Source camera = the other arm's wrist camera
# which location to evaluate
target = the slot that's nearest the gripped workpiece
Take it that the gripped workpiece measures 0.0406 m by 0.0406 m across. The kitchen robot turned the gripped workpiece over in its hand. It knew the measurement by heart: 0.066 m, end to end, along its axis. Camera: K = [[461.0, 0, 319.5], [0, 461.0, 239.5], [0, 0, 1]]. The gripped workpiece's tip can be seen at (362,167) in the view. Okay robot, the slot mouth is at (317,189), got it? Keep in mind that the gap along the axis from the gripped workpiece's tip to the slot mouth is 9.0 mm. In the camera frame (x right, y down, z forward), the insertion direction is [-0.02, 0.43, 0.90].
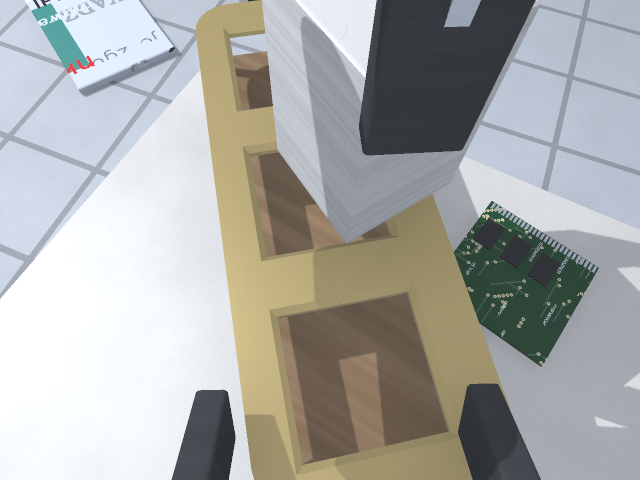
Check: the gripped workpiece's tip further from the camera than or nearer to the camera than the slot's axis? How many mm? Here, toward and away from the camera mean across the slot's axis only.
4.6 mm further
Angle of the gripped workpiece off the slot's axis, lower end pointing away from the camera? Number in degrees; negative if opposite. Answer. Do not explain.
0
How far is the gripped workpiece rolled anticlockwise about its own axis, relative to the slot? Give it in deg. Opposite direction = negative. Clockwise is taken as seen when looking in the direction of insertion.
21
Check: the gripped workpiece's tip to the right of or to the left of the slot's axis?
right
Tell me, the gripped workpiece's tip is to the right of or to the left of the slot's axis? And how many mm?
14.3 mm right
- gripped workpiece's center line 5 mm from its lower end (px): (364,158)
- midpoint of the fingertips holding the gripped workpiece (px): (388,23)
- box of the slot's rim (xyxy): [248, 132, 391, 254]
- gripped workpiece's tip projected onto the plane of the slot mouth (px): (360,182)
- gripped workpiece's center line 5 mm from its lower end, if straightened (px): (364,158)
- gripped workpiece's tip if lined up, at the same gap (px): (317,174)
